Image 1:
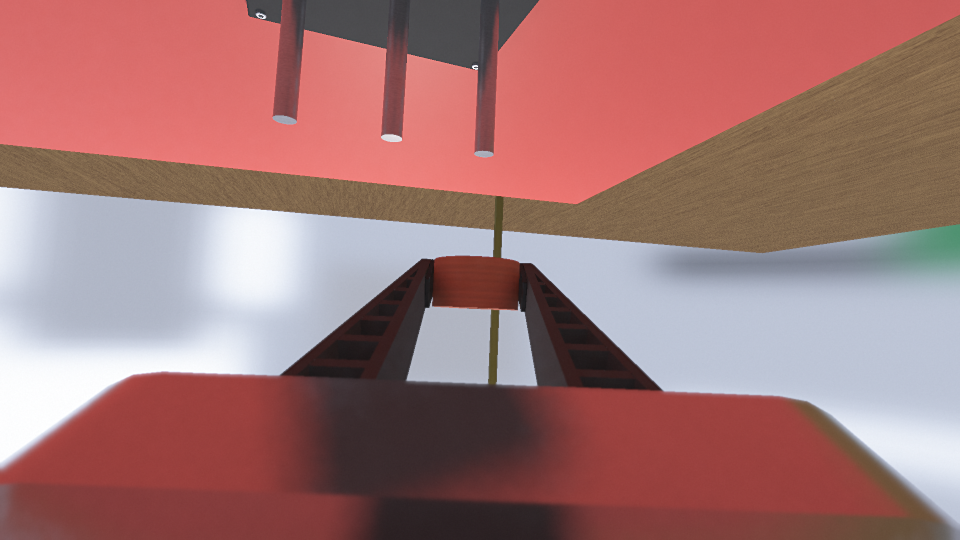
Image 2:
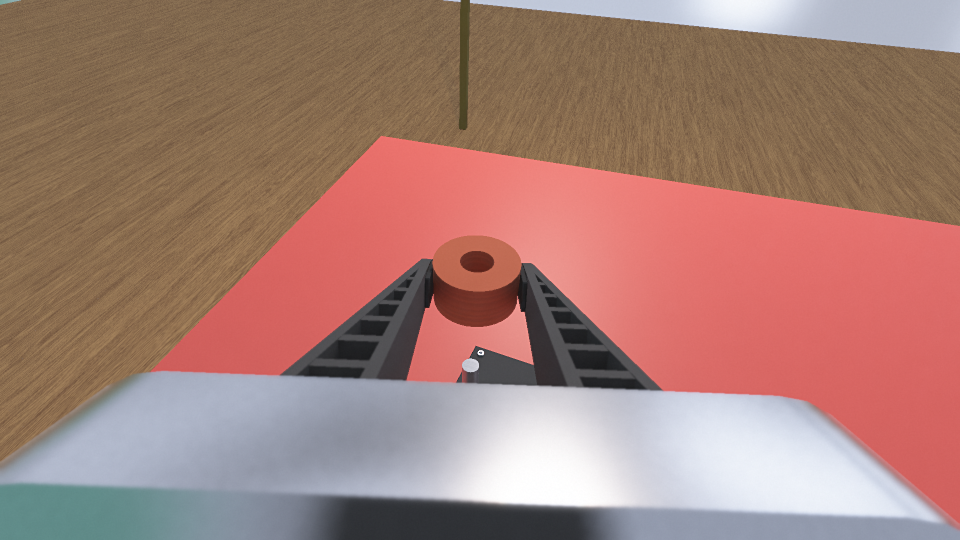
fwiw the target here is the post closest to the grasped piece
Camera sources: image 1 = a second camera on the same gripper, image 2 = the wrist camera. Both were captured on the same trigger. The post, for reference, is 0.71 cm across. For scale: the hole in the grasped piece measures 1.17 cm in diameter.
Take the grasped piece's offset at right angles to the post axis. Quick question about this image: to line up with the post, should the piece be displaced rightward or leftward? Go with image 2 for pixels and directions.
It should be displaced leftward.
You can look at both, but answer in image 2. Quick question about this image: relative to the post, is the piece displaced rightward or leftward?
It's displaced rightward.
